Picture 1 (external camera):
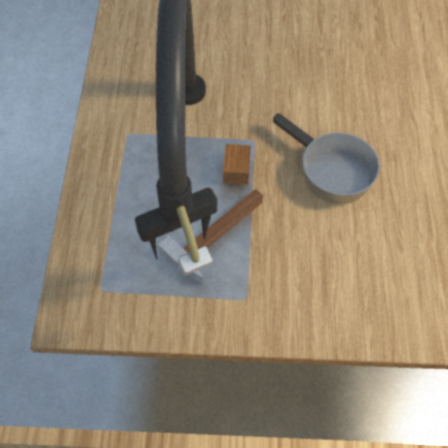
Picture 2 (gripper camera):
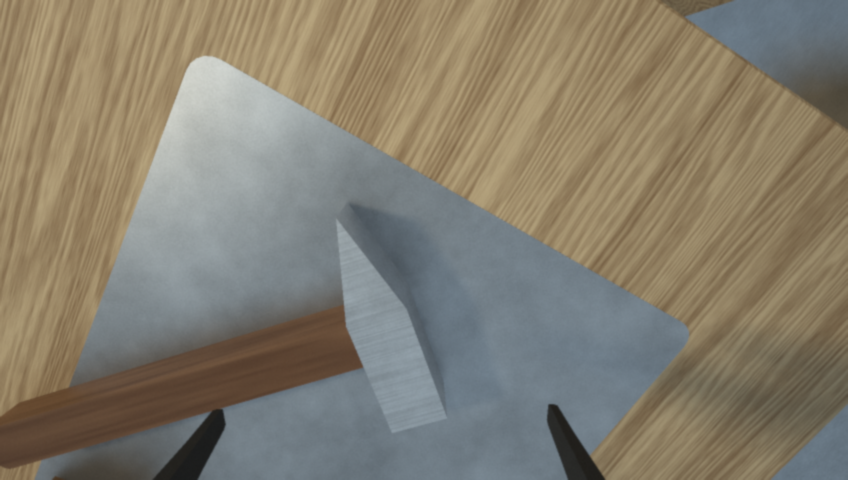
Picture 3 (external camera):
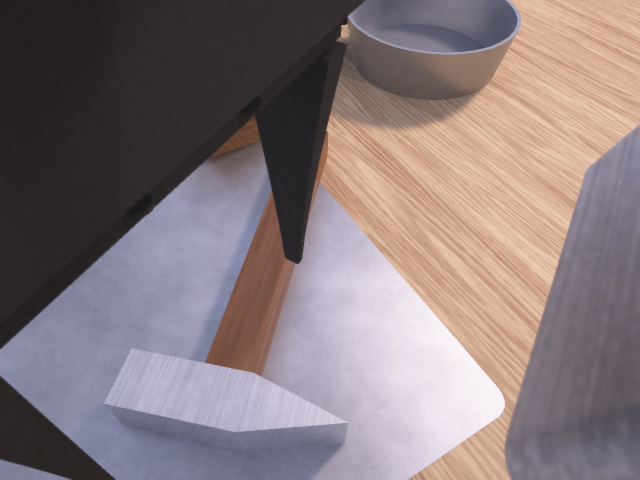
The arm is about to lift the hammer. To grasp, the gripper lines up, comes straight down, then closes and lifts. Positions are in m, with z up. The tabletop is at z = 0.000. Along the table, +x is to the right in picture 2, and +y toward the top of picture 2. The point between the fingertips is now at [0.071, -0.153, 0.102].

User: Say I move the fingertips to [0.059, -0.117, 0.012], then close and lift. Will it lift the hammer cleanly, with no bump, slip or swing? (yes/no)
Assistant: no

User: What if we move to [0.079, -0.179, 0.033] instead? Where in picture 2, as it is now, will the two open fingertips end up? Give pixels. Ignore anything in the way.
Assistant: [311, 357] and [515, 355]

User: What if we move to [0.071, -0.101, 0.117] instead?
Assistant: [162, 276] and [587, 272]

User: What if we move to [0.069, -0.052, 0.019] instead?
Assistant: [269, 75] and [505, 74]

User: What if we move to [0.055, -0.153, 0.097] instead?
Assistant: [181, 405] and [492, 400]

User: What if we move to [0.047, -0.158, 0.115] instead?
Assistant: [116, 465] and [472, 459]

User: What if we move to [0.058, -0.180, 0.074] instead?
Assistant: [232, 423] and [486, 419]

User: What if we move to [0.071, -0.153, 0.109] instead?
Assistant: [213, 433] and [554, 428]

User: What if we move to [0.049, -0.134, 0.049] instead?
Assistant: [219, 286] and [459, 283]
